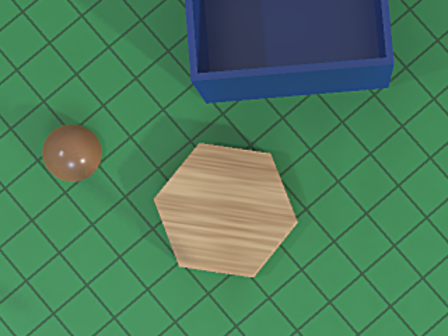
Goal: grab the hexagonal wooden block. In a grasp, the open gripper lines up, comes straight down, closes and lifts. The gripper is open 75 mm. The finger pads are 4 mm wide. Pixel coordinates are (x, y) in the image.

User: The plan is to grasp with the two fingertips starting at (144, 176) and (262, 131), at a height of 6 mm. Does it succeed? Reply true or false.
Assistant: false
